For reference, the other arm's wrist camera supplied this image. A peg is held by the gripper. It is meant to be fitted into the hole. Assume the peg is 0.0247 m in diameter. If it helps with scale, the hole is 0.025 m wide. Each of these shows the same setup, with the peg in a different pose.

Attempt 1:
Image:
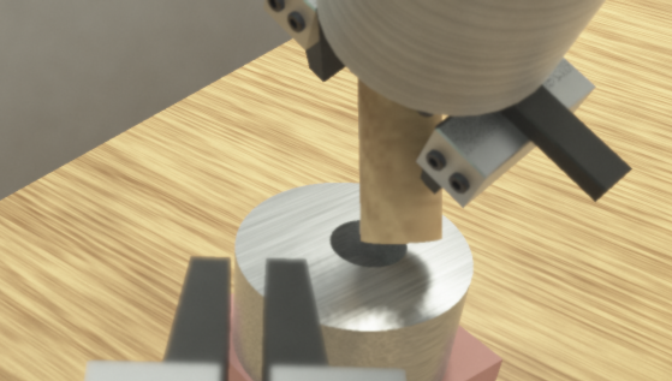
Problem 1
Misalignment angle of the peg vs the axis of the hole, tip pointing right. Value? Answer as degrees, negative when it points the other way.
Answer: 11
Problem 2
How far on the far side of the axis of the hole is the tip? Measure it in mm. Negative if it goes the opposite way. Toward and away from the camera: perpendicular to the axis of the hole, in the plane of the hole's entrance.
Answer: -7.7
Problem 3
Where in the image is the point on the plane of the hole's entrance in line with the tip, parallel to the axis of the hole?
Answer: (396, 262)
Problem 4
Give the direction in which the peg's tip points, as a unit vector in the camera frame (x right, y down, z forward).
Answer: [0.04, 0.98, 0.17]

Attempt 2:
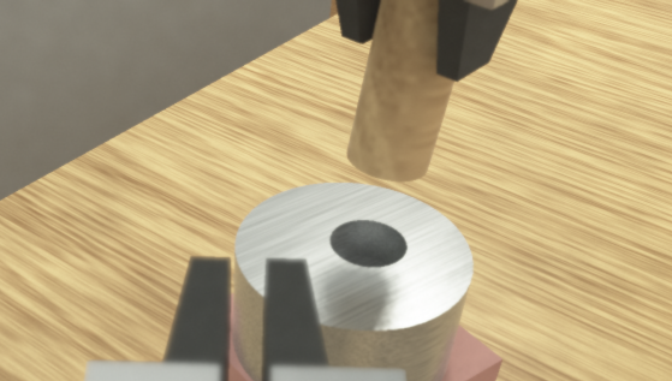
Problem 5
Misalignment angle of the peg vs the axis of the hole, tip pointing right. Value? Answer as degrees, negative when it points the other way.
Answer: -5
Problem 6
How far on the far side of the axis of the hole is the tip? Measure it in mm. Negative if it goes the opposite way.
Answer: 1.5
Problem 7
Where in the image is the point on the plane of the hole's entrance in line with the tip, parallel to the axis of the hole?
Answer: (373, 240)
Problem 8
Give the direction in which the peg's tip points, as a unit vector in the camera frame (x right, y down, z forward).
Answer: [-0.12, 0.78, 0.62]

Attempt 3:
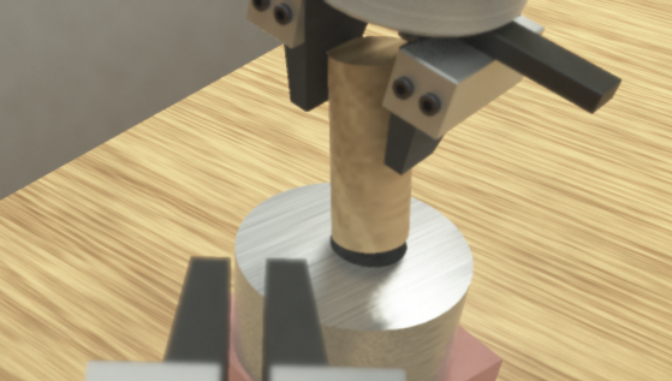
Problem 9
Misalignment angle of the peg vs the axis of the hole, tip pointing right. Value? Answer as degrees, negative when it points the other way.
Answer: 7
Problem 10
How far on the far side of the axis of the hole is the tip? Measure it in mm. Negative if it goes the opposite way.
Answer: 0.0
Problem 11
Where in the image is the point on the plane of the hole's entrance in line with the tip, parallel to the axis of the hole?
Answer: (368, 242)
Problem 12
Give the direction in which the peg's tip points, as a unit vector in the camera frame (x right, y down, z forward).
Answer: [0.08, 0.82, 0.56]

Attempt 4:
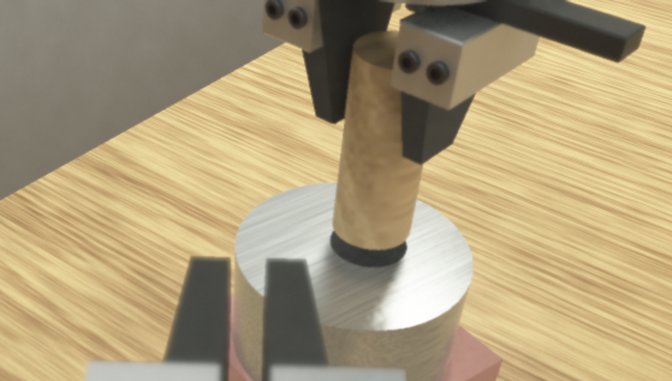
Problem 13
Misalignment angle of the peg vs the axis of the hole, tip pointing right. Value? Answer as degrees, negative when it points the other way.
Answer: 0
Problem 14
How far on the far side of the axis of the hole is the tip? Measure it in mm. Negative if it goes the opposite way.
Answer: 0.0
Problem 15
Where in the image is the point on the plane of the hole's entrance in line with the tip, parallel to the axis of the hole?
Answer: (368, 242)
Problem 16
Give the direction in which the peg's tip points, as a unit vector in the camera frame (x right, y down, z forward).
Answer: [-0.02, 0.75, 0.66]

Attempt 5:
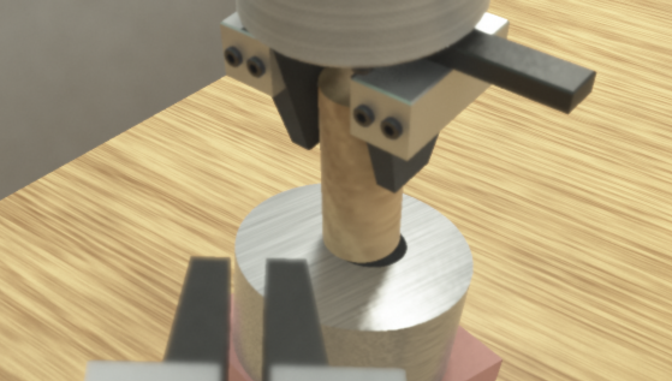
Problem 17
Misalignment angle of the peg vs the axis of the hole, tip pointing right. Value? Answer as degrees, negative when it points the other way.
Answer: 5
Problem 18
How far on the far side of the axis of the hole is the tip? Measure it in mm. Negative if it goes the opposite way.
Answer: 0.8
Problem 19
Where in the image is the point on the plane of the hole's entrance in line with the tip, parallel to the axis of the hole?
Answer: (360, 240)
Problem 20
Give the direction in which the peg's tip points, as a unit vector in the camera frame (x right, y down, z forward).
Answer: [0.10, 0.65, 0.75]

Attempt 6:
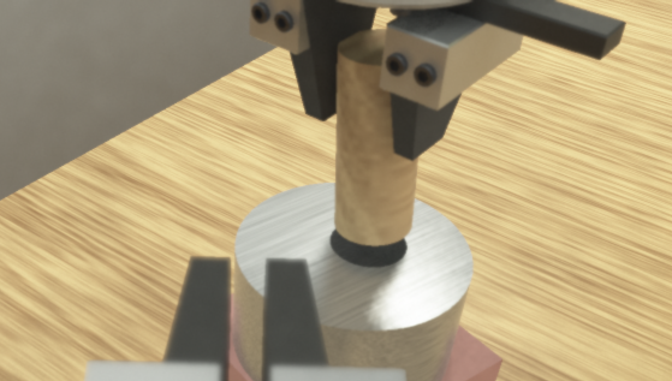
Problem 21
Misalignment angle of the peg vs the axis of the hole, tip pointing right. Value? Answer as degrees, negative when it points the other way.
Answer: 5
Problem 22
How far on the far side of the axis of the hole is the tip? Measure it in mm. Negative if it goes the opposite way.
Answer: 3.1
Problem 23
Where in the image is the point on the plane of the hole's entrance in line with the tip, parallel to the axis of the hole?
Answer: (370, 237)
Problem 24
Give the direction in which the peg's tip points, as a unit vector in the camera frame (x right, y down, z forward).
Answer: [0.06, 0.77, 0.63]
